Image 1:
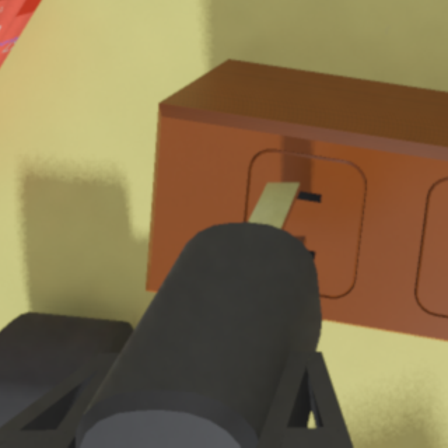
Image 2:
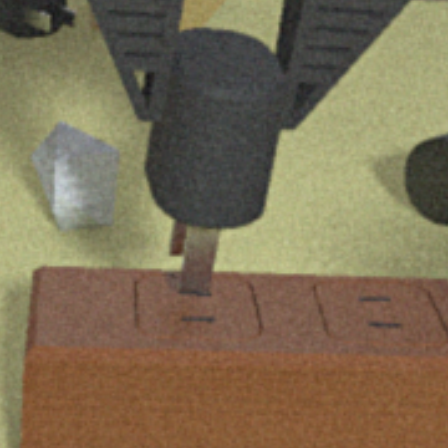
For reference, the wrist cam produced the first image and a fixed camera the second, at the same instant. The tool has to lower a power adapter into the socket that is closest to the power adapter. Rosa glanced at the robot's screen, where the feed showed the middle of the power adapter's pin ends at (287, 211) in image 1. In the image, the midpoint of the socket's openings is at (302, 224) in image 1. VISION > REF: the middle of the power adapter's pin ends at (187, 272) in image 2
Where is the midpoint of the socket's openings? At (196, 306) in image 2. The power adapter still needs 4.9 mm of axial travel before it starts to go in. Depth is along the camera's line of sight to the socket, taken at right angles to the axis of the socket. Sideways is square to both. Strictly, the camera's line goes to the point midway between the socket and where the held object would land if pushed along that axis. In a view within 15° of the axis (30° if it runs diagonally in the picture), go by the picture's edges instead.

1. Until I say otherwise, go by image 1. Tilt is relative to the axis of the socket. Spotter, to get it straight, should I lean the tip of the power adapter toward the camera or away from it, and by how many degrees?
Away from the camera, 7°
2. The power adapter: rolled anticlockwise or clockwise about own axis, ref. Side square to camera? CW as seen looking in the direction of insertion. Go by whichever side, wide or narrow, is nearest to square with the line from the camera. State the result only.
Anticlockwise
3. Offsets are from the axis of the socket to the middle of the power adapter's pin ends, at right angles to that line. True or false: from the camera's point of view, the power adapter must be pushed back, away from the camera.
True
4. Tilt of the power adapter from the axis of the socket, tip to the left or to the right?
Left
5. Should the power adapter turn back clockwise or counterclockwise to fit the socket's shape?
clockwise
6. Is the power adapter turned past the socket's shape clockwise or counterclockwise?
counterclockwise
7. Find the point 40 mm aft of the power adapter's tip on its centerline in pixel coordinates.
(200, 420)
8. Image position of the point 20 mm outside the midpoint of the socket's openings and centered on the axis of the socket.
(262, 289)
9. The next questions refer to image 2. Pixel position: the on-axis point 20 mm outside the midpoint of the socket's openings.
(202, 212)
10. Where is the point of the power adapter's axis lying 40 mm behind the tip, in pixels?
(220, 97)
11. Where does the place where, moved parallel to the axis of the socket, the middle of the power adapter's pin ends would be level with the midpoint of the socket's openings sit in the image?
(186, 294)
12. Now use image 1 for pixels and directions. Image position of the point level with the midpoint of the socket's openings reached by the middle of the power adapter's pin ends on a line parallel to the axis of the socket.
(296, 198)
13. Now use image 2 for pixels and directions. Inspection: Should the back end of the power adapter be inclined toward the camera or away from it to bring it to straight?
The back end should be inclined 9° away from the camera.
